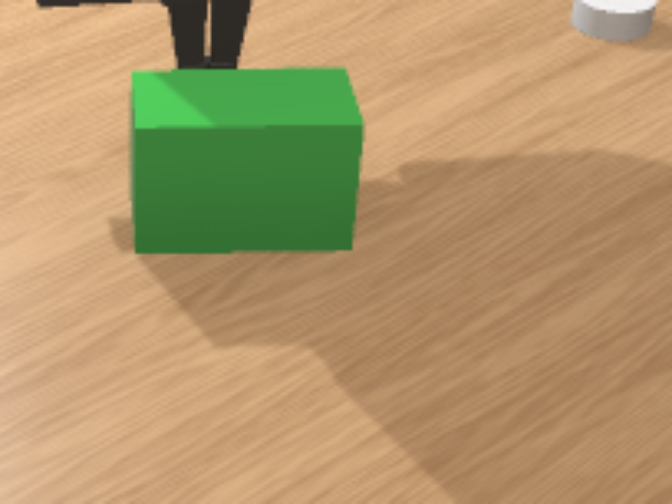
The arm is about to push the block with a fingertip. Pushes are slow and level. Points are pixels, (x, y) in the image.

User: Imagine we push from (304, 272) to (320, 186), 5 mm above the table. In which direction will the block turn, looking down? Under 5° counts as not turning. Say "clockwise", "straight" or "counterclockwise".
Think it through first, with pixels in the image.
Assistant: In the image, it goes mostly up.
The center of mass is at (240, 160). Projected to the push's height, it's at (238, 206).
The push's line passes right of the center of mass.
Pushing up, right of the center of mass, turns it counterclockwise.
Answer: counterclockwise
